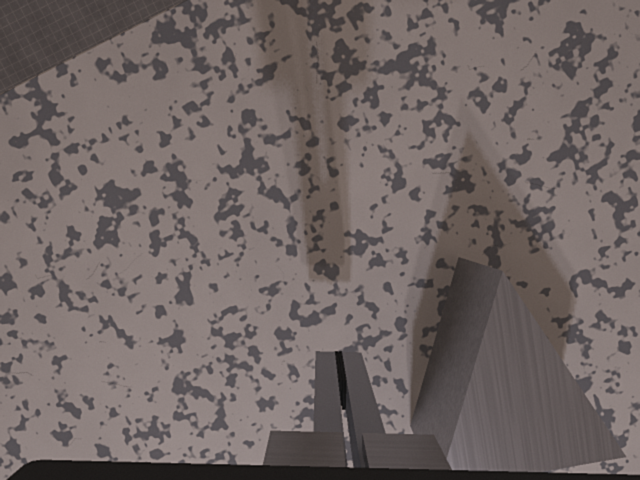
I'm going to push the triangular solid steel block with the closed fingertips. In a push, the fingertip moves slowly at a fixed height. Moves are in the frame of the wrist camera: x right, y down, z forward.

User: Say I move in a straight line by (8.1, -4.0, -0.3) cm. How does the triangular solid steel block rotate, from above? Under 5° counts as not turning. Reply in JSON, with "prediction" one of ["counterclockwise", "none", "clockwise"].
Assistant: {"prediction": "clockwise"}
